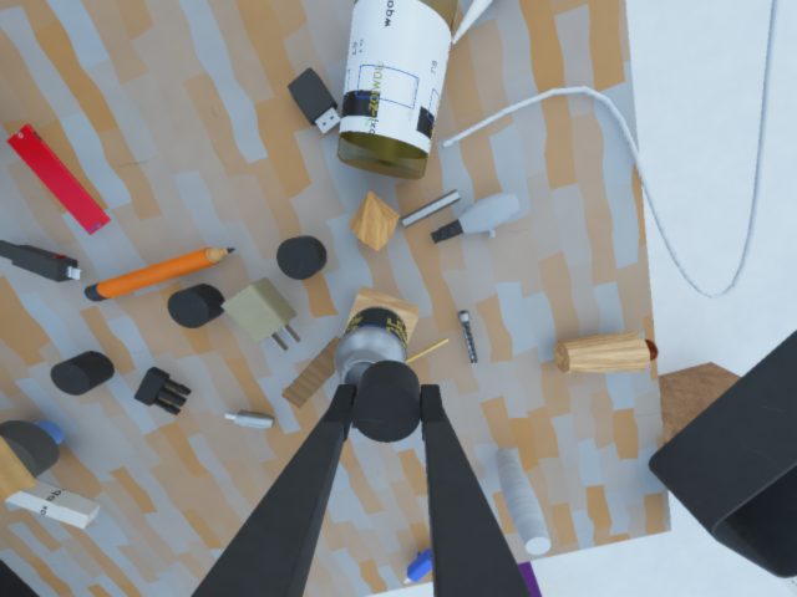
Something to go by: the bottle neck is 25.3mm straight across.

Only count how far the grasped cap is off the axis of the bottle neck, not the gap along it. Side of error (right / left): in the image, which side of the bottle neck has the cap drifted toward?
Right
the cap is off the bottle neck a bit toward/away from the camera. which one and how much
toward, 6.3 mm
